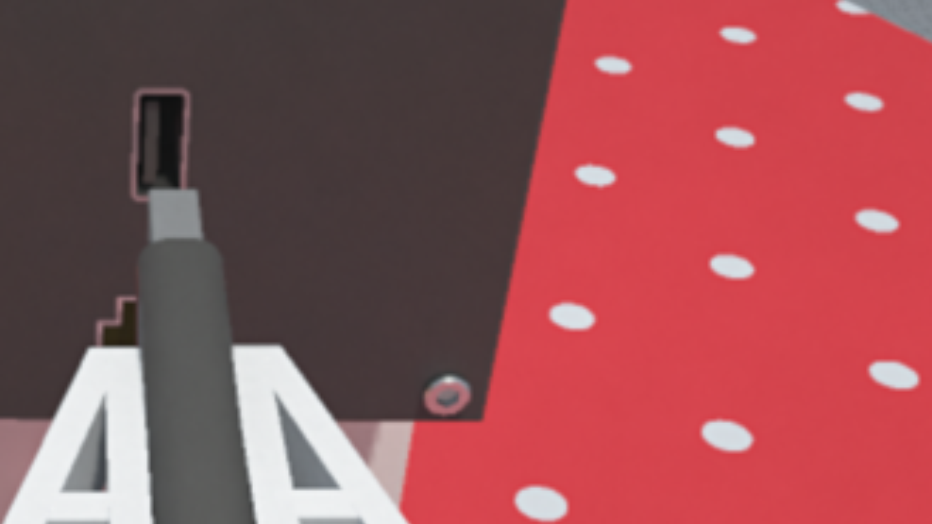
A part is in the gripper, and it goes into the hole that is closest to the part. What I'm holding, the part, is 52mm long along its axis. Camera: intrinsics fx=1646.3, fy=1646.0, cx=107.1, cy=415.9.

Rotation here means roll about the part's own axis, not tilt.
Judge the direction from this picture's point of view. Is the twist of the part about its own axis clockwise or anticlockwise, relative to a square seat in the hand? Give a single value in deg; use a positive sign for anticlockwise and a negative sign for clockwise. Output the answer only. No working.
0.0
